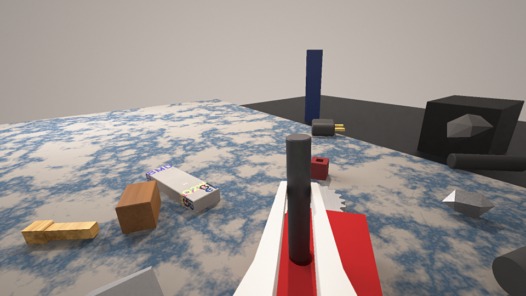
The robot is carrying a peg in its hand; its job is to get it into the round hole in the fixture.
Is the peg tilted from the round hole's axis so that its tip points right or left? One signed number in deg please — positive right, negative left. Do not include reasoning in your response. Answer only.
1
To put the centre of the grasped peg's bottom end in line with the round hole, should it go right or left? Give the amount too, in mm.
1.1 mm right
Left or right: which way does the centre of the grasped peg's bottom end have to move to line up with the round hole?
Right
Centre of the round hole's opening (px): (301, 255)
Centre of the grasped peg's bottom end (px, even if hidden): (299, 253)
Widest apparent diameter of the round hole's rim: 23 px
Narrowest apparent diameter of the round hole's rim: 17 px
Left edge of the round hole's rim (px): (290, 254)
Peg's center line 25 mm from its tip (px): (298, 211)
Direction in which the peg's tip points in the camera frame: [0.06, 0.94, 0.33]
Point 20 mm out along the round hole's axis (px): (302, 222)
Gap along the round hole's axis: 1.2 mm
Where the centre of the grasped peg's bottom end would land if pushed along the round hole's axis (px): (299, 255)
